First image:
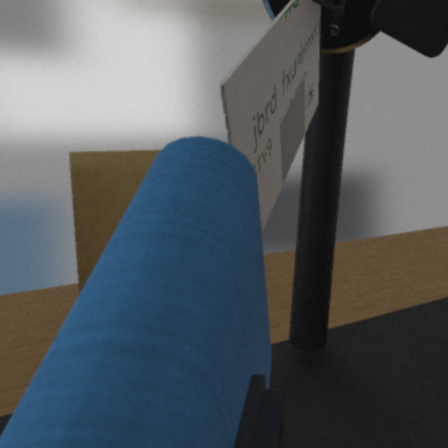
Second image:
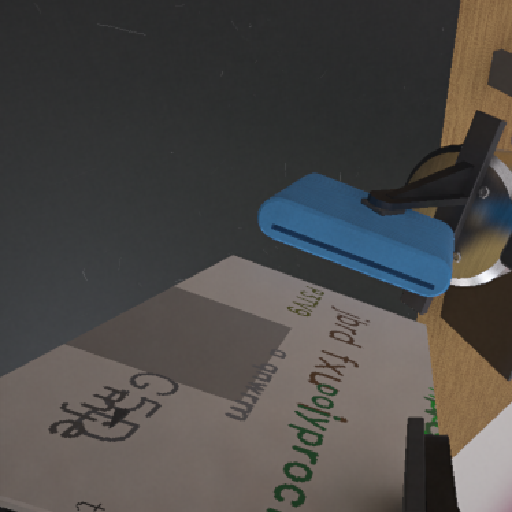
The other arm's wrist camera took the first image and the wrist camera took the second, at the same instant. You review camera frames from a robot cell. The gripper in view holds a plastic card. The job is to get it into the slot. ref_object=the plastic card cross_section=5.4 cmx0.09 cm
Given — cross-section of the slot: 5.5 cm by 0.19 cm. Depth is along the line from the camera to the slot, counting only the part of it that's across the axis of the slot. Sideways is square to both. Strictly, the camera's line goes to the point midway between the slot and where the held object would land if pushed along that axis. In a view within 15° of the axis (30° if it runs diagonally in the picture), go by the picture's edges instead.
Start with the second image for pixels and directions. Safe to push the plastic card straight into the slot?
No. Tilt the plastic card's back end 12° further from the camera, pivoting on its leading end. Then push it straight in.
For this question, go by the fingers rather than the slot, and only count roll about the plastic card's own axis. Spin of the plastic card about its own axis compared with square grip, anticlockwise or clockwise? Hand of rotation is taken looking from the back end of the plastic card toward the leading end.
clockwise
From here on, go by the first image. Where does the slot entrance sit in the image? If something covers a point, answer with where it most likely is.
x=212, y=279
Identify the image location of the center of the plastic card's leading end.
x=236, y=189
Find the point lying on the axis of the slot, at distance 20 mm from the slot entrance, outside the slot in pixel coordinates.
x=232, y=204
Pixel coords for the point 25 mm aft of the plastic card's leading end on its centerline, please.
x=270, y=129
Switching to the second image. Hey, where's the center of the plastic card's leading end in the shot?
x=330, y=292
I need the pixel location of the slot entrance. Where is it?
x=353, y=257
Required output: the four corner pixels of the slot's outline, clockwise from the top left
x=273, y=223, x=434, y=285, x=432, y=290, x=272, y=229
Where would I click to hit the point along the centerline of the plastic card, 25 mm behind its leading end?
x=312, y=323
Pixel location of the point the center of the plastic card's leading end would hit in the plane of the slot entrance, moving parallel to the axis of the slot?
x=352, y=256
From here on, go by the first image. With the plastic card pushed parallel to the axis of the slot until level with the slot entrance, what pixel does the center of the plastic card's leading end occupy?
x=213, y=280
